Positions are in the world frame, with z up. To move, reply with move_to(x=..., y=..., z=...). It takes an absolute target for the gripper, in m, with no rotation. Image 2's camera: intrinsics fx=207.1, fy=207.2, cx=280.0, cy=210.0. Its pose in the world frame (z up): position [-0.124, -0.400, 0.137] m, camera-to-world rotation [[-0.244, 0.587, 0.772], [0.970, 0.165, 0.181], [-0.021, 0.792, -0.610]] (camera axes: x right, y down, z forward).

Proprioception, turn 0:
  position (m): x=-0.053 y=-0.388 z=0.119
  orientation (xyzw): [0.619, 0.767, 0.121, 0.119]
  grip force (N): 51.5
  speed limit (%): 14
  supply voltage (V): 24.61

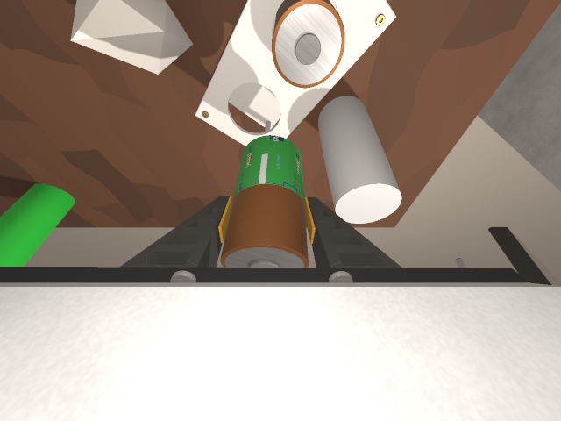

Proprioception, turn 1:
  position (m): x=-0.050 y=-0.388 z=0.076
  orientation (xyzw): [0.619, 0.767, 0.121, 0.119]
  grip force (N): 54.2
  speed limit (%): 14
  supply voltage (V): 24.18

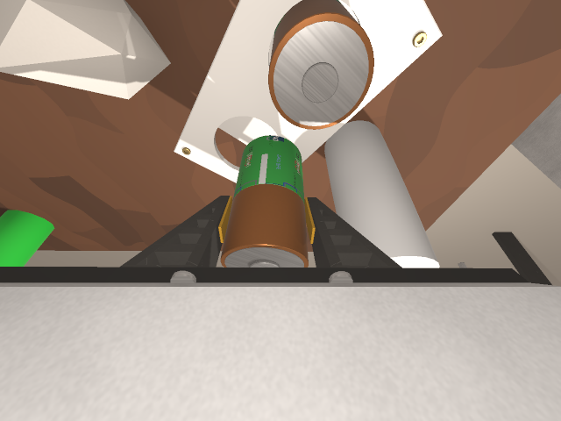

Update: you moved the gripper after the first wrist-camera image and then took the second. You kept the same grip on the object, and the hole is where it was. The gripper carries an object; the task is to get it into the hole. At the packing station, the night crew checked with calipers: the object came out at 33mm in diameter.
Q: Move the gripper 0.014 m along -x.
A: move_to(x=-0.064, y=-0.388, z=0.076)
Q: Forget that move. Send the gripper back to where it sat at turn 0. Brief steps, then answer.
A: Now at x=-0.050 y=-0.388 z=0.076
Move by x=-0.003 y=0.000 z=0.043
x: -0.050 - 0.003 = -0.053
y: -0.388 + 0.000 = -0.388
z: 0.076 + 0.043 = 0.119
=> move_to(x=-0.053, y=-0.388, z=0.119)
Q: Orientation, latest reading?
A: [0.619, 0.767, 0.121, 0.119]
